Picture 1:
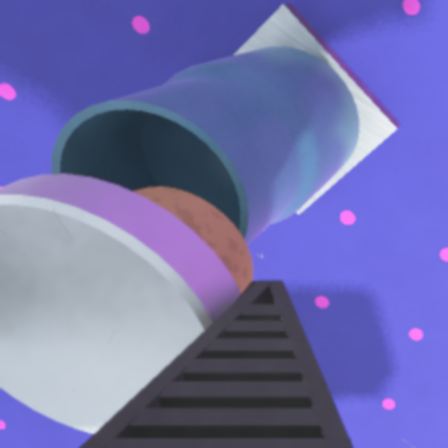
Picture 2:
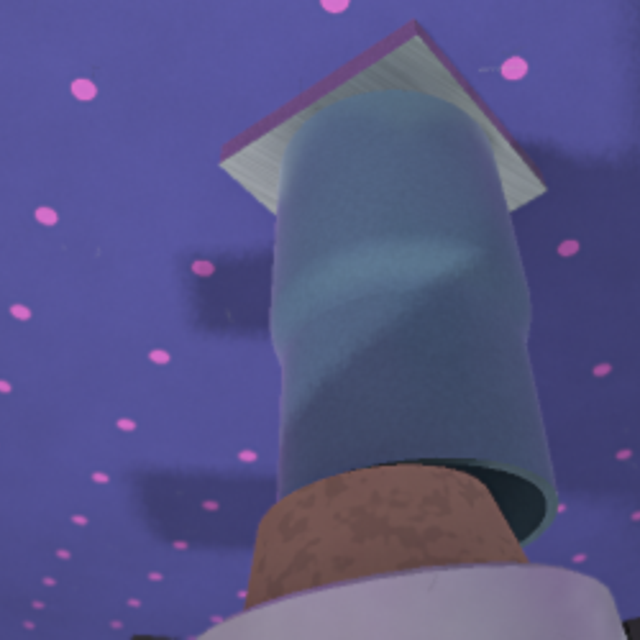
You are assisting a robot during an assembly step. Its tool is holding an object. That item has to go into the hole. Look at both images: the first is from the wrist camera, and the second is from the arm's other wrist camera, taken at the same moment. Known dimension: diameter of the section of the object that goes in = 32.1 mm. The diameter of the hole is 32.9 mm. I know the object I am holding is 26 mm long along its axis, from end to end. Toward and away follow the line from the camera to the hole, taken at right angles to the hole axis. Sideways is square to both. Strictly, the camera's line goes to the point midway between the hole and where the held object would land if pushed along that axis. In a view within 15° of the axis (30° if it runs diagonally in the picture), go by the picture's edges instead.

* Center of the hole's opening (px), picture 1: (151, 196)
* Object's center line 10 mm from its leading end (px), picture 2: (389, 603)
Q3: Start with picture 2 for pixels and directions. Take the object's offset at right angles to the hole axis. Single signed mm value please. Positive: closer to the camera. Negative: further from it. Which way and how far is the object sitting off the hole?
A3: 10.2
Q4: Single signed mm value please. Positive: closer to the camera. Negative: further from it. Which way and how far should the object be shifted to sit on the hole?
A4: -10.2
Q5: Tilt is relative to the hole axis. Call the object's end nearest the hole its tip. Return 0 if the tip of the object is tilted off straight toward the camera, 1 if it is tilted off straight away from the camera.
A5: 1
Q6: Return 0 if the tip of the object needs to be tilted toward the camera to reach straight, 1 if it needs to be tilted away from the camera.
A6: 0
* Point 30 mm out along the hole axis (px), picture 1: (26, 268)
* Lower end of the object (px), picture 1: (183, 253)
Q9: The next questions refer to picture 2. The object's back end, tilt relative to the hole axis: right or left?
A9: Right
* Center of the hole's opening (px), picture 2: (418, 526)
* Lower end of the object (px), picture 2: (376, 528)
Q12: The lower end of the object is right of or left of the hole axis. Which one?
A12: Left
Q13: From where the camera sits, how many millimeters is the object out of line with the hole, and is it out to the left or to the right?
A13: 5.0 mm, to the left
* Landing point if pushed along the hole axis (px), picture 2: (375, 493)
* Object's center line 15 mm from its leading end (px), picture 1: (126, 296)
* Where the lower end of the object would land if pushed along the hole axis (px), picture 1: (196, 243)
